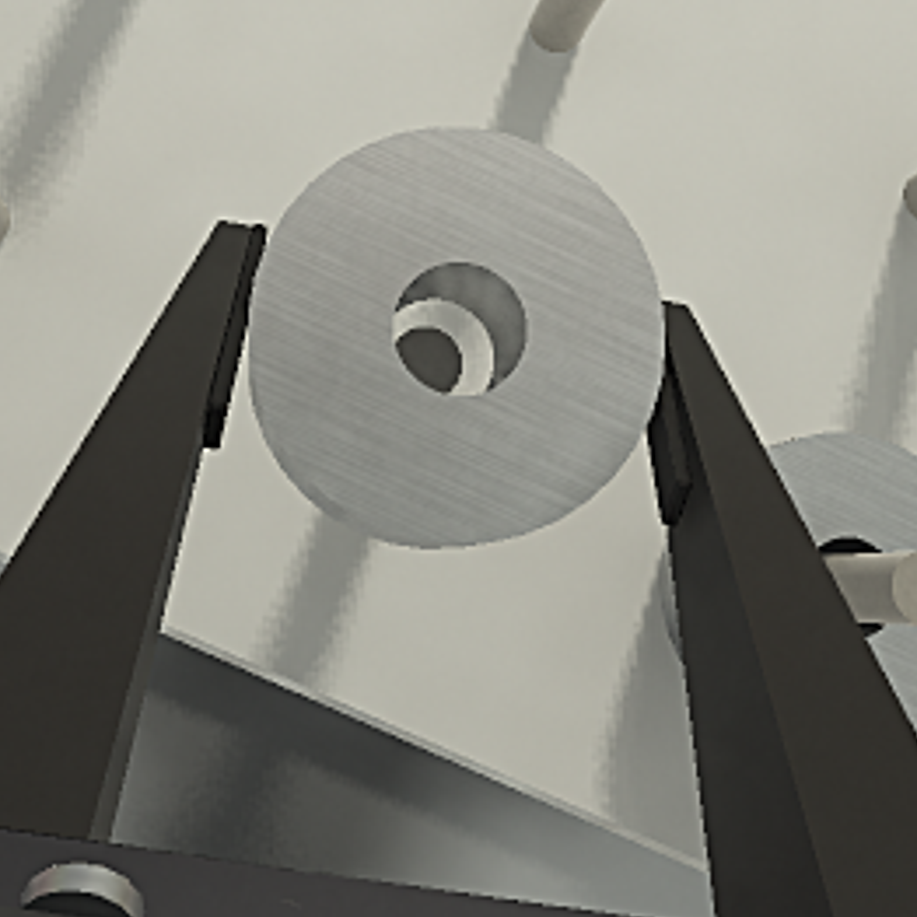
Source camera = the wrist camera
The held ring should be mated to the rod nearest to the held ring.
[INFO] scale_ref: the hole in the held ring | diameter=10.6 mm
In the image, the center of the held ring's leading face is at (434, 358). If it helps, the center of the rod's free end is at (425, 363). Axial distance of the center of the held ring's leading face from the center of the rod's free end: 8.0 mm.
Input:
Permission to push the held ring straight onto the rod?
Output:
Yes. It's lined up and straight, so push it straight on.
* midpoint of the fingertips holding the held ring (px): (451, 279)
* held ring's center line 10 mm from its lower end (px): (449, 341)
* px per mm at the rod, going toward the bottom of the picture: 10.6
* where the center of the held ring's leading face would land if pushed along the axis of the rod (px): (424, 370)
